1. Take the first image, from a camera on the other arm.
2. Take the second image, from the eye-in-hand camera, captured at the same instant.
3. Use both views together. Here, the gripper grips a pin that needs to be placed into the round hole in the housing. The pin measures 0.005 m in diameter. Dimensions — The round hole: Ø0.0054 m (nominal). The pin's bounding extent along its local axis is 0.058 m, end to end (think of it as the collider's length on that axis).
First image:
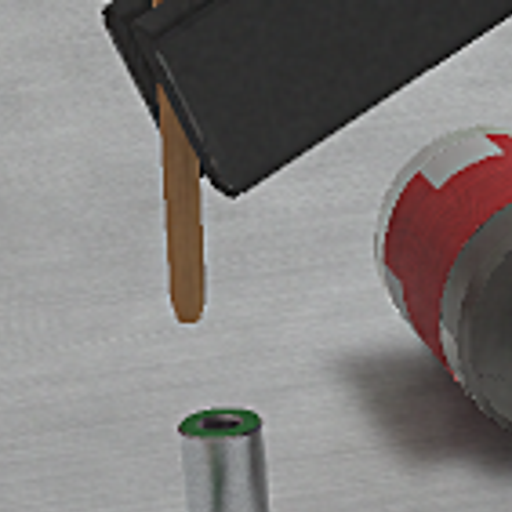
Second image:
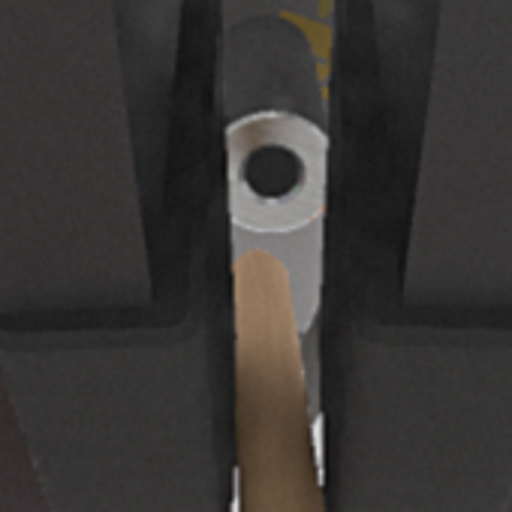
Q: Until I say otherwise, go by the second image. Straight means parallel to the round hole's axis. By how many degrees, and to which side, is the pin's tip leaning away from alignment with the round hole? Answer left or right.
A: 2 degrees, left
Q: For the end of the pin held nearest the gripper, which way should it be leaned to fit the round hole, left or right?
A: left
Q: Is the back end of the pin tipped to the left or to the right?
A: right
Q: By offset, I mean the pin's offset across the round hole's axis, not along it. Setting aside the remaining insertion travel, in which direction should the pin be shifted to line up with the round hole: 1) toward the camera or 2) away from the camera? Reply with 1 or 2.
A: 1
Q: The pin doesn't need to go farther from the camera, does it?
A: No, it doesn't.
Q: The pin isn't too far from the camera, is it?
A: Yes, it is.
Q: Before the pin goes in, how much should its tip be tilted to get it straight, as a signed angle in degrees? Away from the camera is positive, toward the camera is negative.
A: -2°
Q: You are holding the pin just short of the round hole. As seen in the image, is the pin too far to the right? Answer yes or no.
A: No
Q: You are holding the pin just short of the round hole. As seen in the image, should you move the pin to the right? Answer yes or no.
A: Yes
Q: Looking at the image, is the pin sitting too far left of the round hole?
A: Yes
